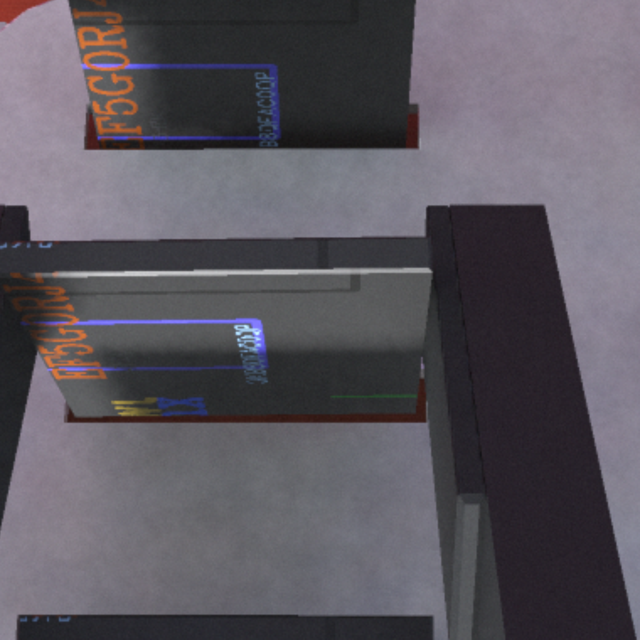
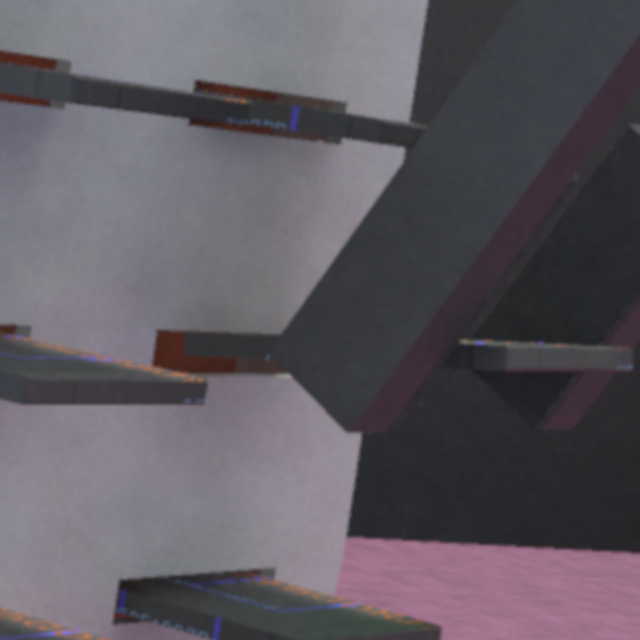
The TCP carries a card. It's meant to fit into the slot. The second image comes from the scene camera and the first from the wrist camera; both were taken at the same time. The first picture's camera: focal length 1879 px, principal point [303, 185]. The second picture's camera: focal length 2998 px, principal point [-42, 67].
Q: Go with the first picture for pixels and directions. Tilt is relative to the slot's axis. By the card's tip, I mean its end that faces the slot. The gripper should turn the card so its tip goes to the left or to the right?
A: So the tip goes to the left.

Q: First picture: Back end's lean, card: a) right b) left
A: b

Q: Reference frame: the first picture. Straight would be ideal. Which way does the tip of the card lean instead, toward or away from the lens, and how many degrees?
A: Away from the lens, 8.0°

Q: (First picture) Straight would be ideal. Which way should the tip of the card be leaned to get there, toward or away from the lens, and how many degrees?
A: Toward the lens, 8.0°

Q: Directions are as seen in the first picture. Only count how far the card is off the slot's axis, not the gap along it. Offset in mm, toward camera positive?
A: 1.3 mm

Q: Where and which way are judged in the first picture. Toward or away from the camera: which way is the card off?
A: Toward the camera
